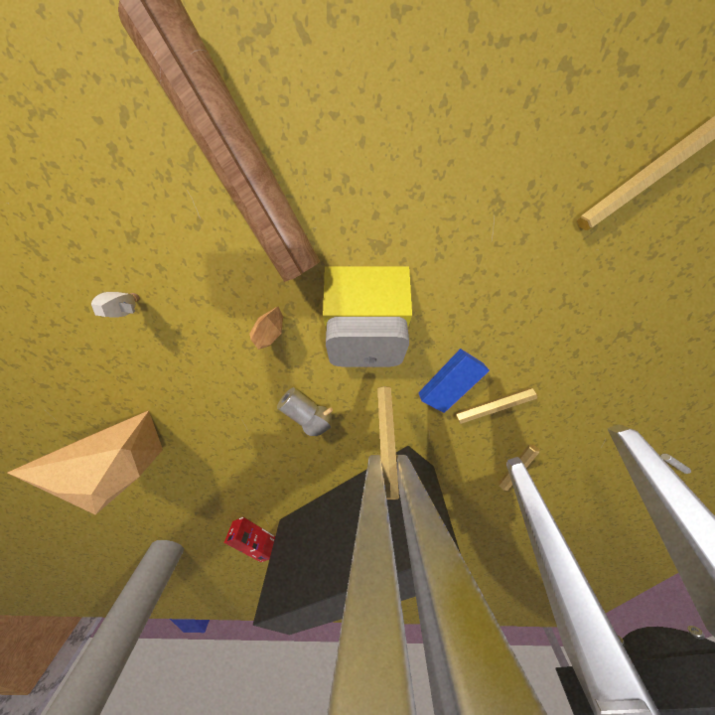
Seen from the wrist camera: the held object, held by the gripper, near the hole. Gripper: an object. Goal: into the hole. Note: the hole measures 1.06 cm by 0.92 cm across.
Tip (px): (384, 388)
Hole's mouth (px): (369, 360)
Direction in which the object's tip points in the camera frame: [-0.01, -0.89, 0.45]
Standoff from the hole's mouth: 18.3 mm
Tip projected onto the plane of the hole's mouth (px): (383, 363)

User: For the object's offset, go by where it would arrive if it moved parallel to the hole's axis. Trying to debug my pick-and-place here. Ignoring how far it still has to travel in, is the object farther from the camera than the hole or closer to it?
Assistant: Farther

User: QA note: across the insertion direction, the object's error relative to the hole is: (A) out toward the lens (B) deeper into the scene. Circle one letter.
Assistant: B

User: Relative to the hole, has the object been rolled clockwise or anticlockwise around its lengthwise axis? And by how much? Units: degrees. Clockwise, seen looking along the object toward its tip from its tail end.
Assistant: Hard to tell from this view: somewhere between 10 degrees clockwise and 22 degrees anticlockwise. I'd look again from closer, or from another side.

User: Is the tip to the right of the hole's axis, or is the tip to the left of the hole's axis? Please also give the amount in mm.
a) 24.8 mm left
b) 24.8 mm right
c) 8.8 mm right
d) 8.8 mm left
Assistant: c

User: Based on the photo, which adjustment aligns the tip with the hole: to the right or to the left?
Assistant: Left

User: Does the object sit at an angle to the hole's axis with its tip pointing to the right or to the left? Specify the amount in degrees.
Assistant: 0 degrees
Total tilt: 1 degree
